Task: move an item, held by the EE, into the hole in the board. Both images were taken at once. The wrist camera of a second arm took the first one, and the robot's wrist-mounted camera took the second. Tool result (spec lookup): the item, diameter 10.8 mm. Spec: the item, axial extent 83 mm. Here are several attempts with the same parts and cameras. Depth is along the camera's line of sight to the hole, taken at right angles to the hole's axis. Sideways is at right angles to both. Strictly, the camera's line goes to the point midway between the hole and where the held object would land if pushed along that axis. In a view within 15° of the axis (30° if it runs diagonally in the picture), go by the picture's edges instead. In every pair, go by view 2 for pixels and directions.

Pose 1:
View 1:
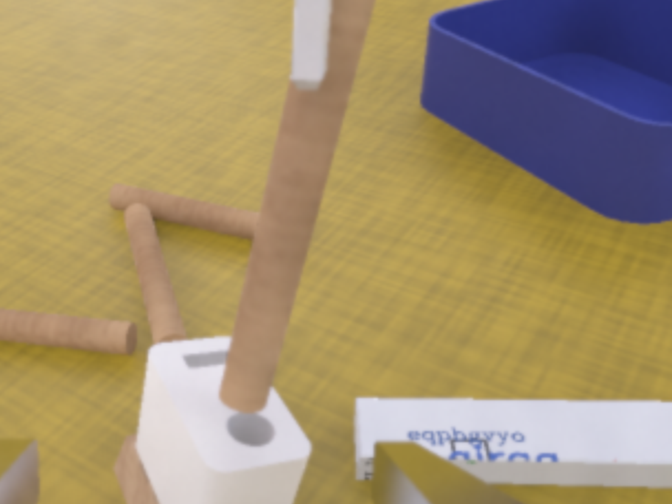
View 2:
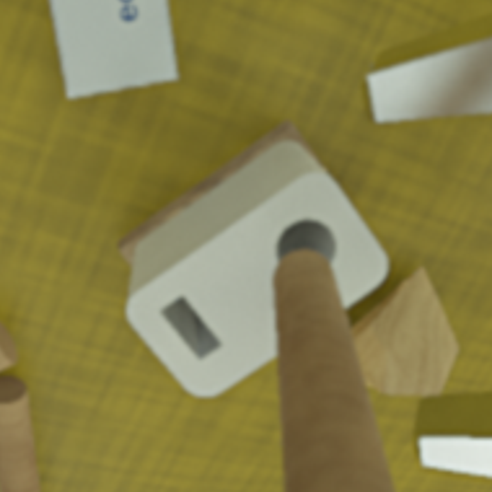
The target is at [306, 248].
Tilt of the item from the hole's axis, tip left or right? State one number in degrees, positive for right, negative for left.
6
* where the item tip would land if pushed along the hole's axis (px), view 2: [297, 267]
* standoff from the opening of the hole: 6.5 mm

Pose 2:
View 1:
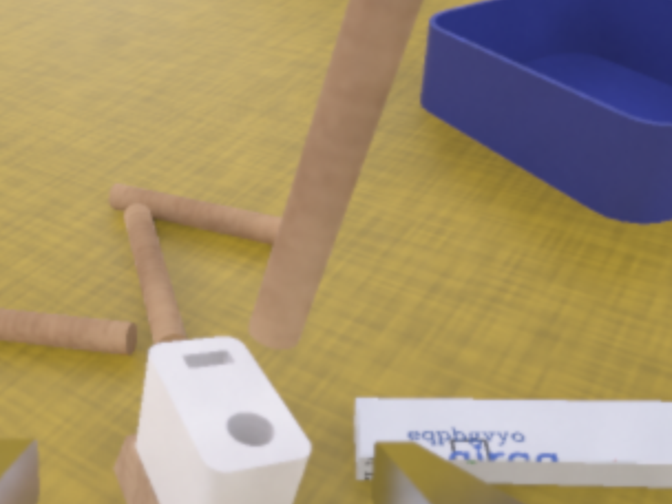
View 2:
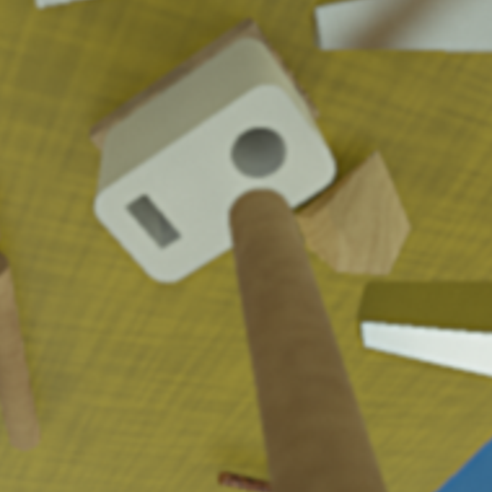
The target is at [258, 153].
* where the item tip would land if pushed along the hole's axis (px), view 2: [244, 155]
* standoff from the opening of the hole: 24.2 mm

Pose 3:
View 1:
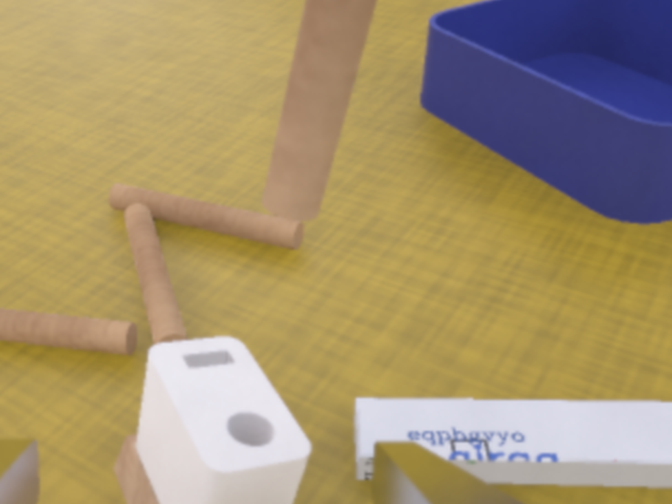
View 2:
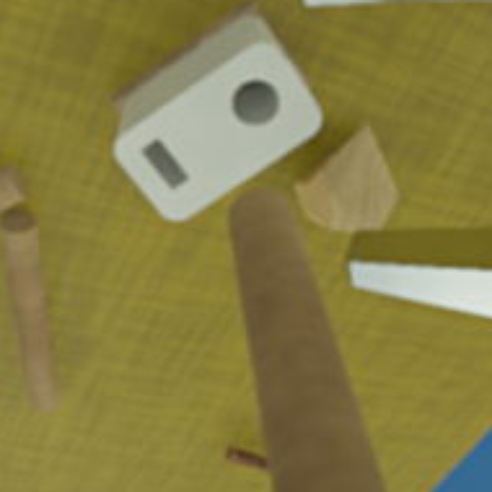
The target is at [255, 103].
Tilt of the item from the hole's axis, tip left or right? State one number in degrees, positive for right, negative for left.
-1
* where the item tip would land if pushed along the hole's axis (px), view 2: [237, 118]
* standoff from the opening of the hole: 51.3 mm

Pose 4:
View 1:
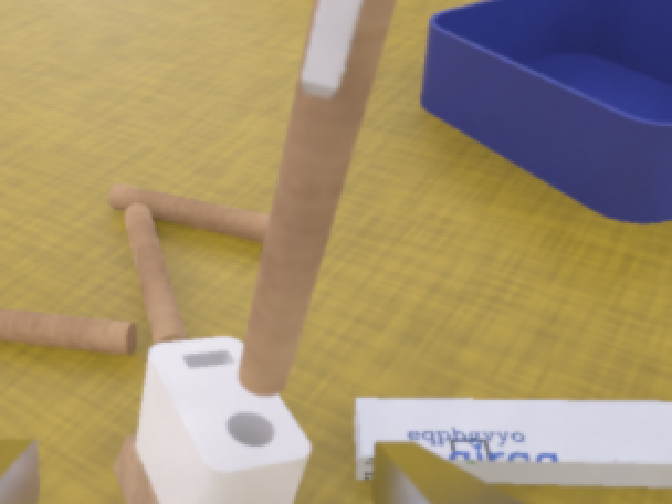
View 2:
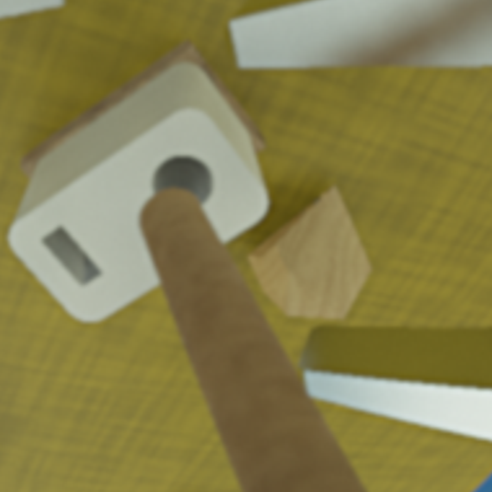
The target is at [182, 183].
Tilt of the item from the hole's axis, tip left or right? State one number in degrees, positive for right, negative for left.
-11
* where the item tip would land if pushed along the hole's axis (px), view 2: [170, 186]
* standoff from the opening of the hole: 13.1 mm

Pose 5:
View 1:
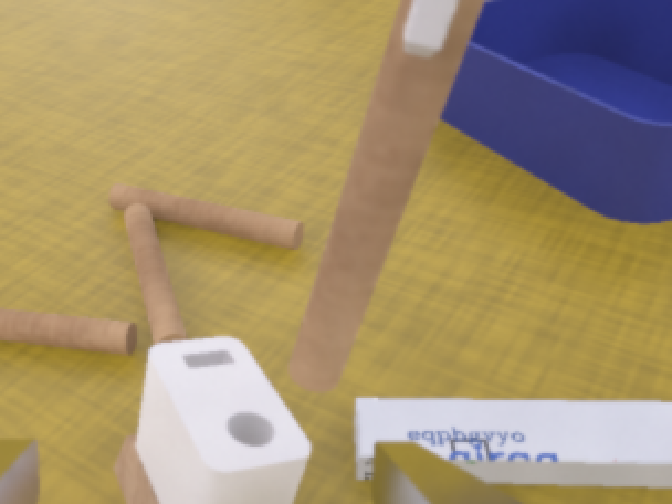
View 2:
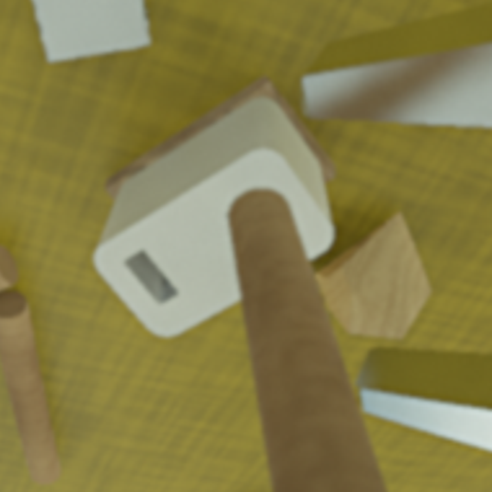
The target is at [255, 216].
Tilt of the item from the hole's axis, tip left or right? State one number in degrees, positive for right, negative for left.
-6
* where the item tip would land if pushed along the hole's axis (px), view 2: [259, 170]
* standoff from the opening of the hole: 19.5 mm

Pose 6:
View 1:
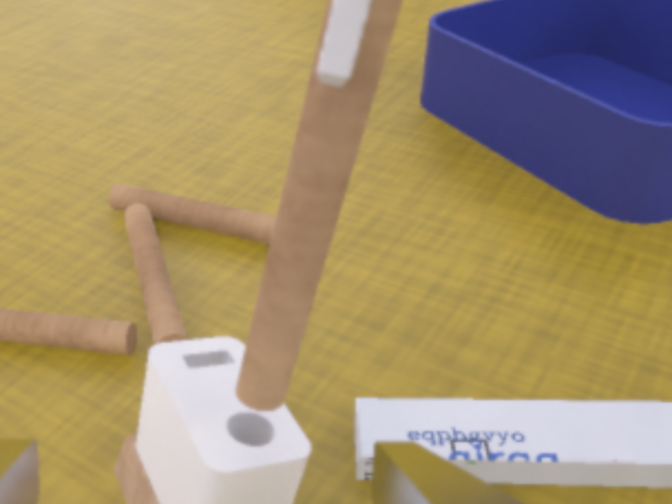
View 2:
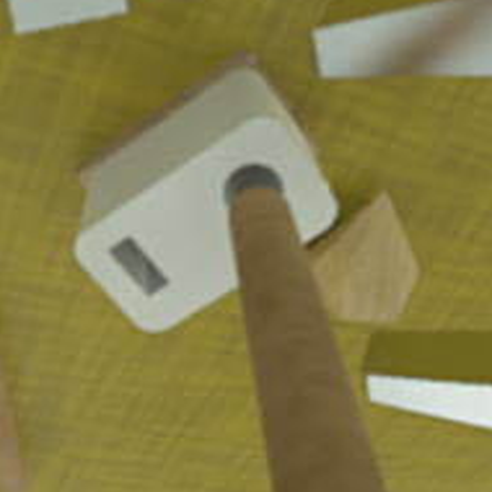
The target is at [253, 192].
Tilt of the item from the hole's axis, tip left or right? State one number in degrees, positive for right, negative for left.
0
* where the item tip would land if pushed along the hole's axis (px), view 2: [253, 192]
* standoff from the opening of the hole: 10.0 mm
